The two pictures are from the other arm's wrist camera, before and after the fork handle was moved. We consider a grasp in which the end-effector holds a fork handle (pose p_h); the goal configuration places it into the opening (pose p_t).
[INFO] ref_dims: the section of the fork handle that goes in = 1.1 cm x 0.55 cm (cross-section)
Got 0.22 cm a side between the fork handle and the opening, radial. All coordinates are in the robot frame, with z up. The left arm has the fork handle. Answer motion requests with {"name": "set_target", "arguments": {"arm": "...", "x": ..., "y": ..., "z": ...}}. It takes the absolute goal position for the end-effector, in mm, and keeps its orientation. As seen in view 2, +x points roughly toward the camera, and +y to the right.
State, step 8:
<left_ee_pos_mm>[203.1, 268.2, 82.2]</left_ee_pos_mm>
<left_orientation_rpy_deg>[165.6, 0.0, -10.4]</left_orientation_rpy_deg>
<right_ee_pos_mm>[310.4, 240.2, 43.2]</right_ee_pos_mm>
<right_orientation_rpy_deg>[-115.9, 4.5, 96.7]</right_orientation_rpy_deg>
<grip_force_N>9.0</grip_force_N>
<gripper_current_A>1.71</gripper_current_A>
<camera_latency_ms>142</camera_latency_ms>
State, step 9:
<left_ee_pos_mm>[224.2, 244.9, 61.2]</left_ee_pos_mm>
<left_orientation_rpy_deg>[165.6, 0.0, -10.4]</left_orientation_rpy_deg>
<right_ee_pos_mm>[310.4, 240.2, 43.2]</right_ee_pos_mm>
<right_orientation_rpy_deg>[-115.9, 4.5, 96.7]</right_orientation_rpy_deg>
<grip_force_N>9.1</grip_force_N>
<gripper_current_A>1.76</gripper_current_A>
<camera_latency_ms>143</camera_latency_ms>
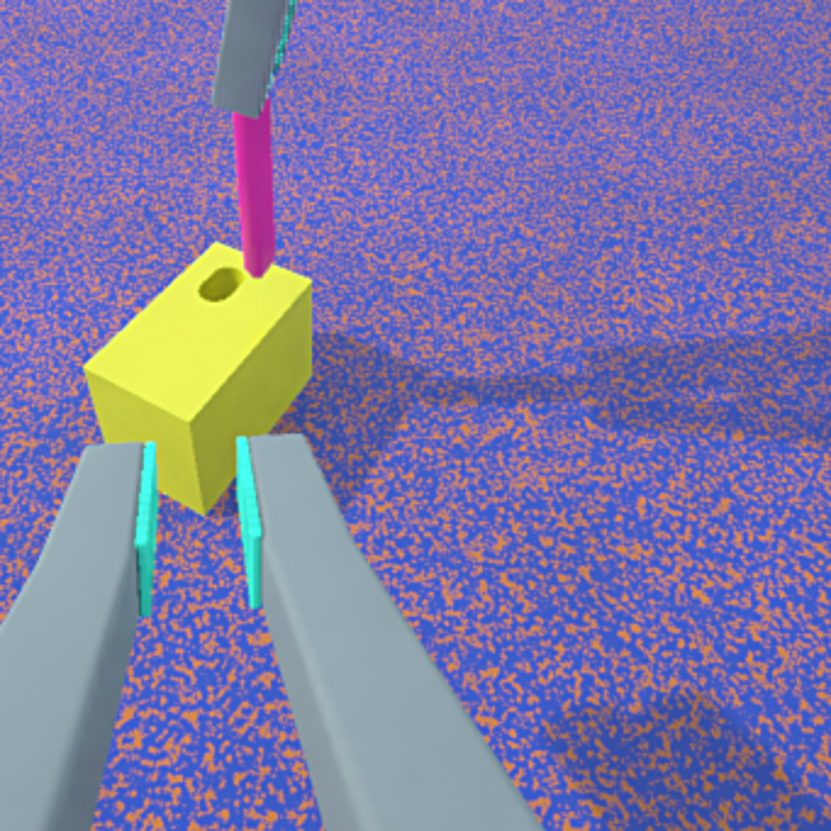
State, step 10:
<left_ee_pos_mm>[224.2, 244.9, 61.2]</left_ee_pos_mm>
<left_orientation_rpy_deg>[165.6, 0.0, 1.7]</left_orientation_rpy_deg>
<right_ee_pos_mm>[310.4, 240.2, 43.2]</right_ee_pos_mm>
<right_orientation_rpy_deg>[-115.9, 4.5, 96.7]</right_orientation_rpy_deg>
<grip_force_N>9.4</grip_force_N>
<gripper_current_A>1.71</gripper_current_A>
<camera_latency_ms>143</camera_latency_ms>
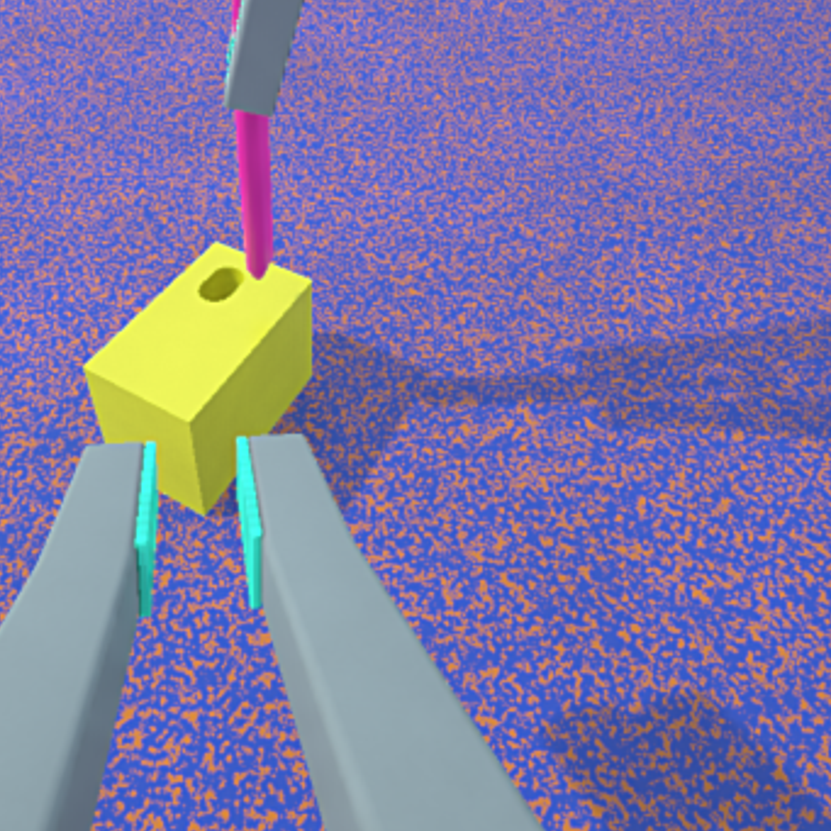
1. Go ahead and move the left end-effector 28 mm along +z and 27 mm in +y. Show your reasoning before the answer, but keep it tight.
Now at [224.2, 244.9, 61.2]
Move by [0.0, 27.0, 28.0]
x: 224.2 + 0.0 = 224.2
y: 244.9 + 27.0 = 271.9
z: 61.2 + 28.0 = 89.2
Final answer: {"name": "set_target", "arguments": {"arm": "left", "x": 224.2, "y": 271.9, "z": 89.2}}
